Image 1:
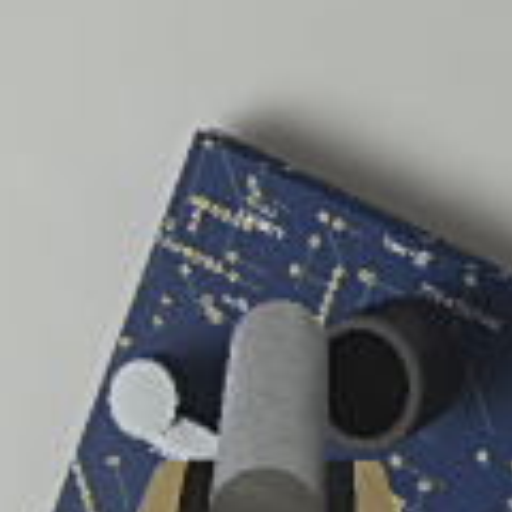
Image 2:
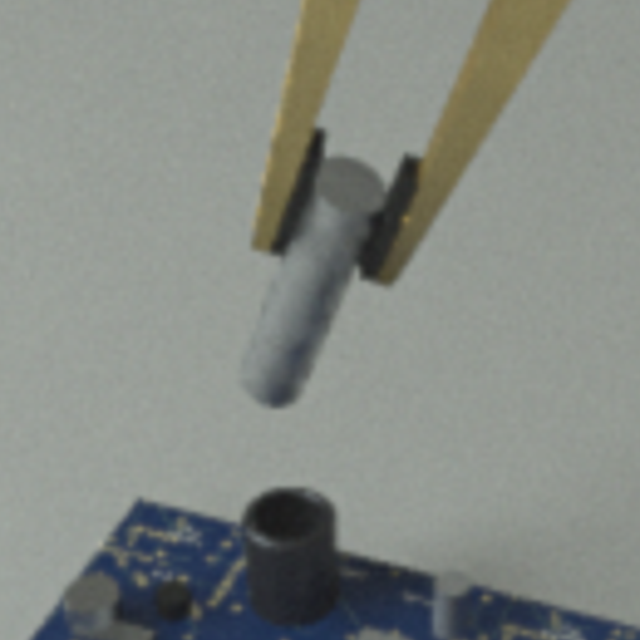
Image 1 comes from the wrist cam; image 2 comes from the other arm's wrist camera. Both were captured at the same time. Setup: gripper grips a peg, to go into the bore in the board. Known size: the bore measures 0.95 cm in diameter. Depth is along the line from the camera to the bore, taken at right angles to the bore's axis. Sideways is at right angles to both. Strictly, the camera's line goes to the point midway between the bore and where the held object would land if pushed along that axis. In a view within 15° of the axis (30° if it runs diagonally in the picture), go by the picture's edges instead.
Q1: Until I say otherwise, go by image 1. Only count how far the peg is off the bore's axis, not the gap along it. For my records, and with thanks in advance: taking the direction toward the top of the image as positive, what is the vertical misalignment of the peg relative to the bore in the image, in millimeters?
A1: +5.6 mm
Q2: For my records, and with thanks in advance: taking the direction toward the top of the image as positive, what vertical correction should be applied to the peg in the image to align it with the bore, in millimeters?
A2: -5.6 mm
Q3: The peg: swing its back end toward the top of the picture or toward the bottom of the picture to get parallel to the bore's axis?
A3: up
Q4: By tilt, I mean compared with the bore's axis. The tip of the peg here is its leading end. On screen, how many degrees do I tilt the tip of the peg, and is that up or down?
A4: 20°, down
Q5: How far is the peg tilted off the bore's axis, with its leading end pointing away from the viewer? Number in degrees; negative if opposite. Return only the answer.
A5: 12
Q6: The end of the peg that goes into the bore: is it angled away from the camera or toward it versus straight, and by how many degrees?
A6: Away from the camera, 12°
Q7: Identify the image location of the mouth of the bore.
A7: (360, 383)
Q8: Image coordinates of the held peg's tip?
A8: (280, 349)
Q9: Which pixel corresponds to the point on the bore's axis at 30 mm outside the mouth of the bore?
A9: (243, 443)
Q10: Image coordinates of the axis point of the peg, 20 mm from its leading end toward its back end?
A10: (272, 448)
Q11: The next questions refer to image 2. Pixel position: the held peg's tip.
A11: (271, 380)
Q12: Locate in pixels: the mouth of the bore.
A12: (289, 514)
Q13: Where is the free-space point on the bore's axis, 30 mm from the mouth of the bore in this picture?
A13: (277, 316)
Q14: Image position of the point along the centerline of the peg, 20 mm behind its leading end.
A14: (316, 268)
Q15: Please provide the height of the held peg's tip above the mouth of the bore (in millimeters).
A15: 17.2 mm
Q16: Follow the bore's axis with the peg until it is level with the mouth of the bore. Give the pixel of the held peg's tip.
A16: (277, 488)
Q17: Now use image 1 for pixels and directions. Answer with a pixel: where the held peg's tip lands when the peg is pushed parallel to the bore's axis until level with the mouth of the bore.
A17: (343, 323)
